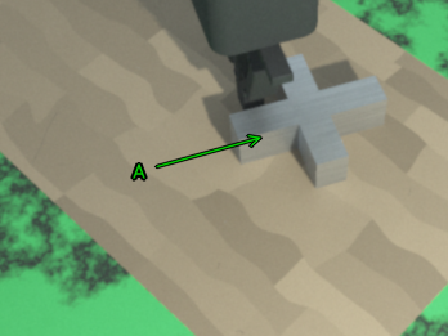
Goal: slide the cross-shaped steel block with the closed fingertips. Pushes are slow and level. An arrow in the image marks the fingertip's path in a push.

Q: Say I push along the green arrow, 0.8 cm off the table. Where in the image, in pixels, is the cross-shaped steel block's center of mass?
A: [308, 119]

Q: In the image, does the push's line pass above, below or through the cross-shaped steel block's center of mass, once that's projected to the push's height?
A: Through it

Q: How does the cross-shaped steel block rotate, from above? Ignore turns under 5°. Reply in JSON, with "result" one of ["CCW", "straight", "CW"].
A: {"result": "straight"}
